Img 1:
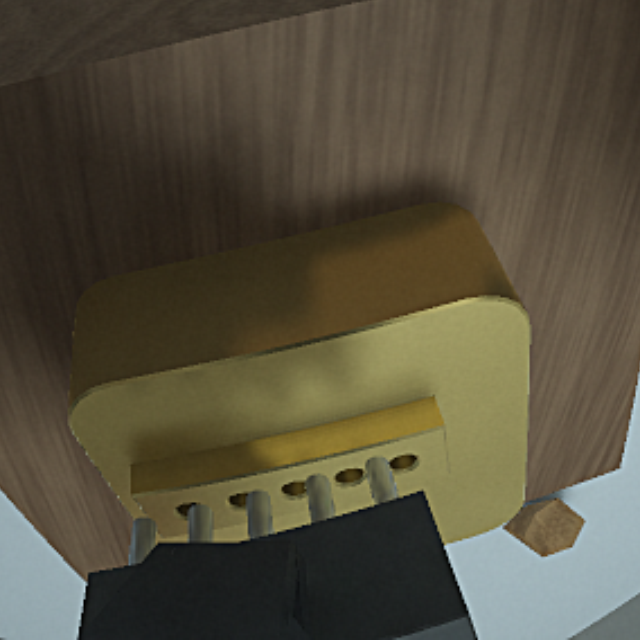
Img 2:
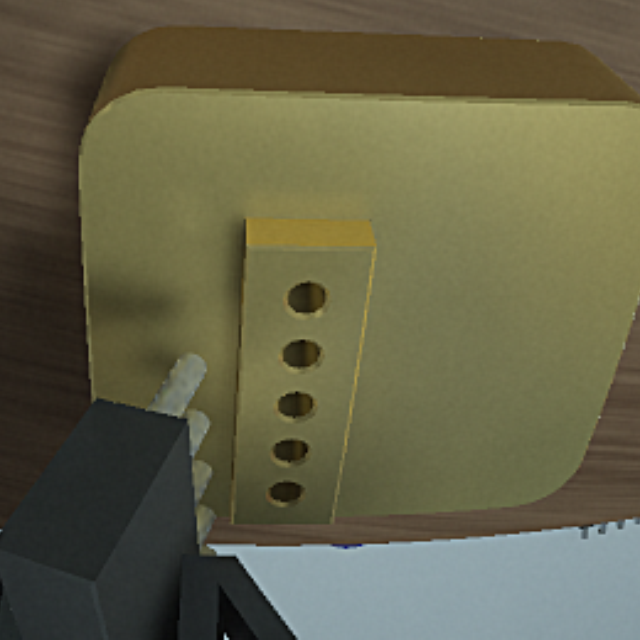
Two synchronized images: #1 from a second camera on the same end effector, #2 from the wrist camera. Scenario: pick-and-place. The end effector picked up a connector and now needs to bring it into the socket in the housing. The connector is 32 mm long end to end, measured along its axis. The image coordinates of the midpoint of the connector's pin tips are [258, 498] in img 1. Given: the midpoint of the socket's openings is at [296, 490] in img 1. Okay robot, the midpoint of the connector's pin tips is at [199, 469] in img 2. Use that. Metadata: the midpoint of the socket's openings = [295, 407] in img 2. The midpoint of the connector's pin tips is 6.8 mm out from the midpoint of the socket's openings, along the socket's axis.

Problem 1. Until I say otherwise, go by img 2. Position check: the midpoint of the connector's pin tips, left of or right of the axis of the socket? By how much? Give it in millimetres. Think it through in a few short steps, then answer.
Leading end at [199, 469], socket at [295, 407]
Gap along the axis ≈ 6.8 mm
Pushed straight in, it lands at [201, 429]
Its miss has a component of 95.2 px left
Scale that way ≈ 8.42 px/mm
Offset = 95.2 / 8.42 = 11.3 mm
Answer: 11.3 mm left
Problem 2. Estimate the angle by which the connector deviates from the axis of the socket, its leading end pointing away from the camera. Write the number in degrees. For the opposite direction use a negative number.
1
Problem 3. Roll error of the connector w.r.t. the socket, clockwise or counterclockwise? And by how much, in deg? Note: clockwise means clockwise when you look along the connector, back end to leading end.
4 degrees counterclockwise
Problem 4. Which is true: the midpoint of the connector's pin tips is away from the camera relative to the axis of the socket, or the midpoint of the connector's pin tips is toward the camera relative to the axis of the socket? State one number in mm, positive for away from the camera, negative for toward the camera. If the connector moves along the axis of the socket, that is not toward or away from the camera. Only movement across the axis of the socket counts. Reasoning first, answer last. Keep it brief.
Img 2: leading end at [199, 469], socket at [295, 407]
Img 1: leading end at [258, 498], socket at [296, 490]
Let g be the gap along the axis, d the offset away from img 2's camera, and s the offset to the right in img 2
s ≈ -11.3 mm
In img 2 it looks 6.4 mm out along the axis: 0.69 g + 0.72 d + 0.06 s = 6.4
In img 1 it looks -5.1 mm across the axis (right is positive): -0.99 d + 0.17 s = -5.1
Solving: g = 6.9 mm, d = 3.2 mm
Answer: 3.2
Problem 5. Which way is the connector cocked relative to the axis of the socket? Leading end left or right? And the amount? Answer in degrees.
19 degrees right
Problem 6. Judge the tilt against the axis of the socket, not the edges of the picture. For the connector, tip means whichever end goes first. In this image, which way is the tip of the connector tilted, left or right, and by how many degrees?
Right, 19 degrees
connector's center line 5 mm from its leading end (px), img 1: [260, 523]
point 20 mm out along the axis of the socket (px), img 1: [321, 611]
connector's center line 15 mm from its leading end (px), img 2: [149, 565]
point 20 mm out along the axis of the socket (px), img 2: [308, 537]
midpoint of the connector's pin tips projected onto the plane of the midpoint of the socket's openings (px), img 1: [251, 457]
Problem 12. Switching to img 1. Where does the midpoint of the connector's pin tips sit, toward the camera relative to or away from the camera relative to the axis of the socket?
toward
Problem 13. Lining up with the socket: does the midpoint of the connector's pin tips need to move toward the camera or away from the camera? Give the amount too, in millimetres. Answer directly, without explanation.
10.5 mm away
